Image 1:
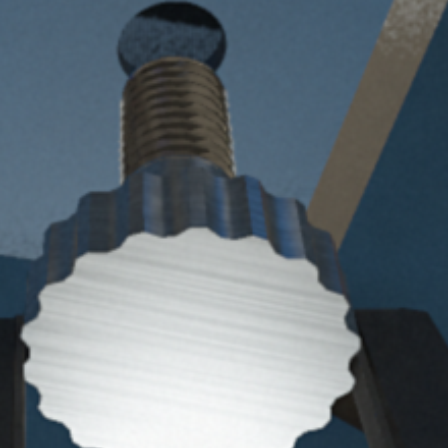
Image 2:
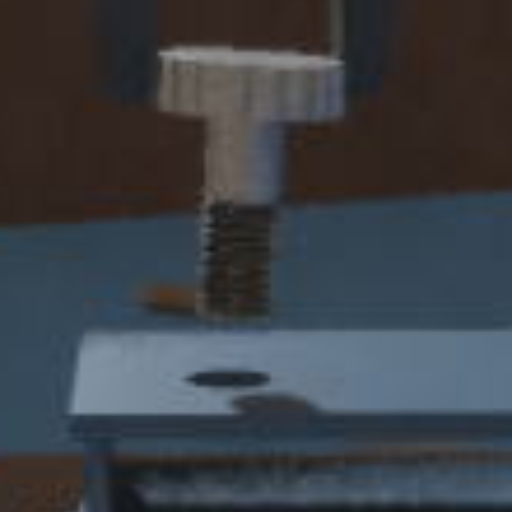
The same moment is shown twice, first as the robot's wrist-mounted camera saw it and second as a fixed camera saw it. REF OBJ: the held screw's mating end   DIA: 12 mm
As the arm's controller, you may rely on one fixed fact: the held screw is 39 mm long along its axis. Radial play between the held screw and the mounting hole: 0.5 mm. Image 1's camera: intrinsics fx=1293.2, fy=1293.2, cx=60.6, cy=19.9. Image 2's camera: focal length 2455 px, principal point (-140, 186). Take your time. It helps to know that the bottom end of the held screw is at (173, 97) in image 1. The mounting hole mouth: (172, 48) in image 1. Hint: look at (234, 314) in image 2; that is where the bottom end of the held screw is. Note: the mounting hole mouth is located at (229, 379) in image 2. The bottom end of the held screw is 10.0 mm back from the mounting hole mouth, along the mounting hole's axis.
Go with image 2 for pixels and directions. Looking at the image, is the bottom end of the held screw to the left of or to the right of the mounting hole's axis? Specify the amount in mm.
Right, 1 mm
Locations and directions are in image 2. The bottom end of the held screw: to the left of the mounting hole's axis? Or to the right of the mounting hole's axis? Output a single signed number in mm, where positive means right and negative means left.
1
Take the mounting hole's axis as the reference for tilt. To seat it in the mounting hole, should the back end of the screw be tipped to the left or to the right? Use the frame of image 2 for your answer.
left
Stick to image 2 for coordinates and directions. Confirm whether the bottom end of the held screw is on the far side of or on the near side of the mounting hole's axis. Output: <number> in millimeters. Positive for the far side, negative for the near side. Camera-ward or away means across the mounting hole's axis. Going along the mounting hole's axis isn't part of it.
0
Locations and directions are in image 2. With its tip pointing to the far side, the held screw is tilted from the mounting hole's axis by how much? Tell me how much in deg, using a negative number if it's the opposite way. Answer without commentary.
-1
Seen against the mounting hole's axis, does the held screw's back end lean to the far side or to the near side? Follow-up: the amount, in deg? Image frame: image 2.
Far side, 1°
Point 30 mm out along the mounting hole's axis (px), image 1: (205, 211)
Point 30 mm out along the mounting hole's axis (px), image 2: (226, 186)
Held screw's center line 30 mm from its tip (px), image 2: (246, 120)
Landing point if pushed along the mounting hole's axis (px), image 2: (234, 378)
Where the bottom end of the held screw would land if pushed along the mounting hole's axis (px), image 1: (164, 49)
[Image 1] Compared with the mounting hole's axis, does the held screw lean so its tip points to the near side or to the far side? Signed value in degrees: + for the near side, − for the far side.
-1
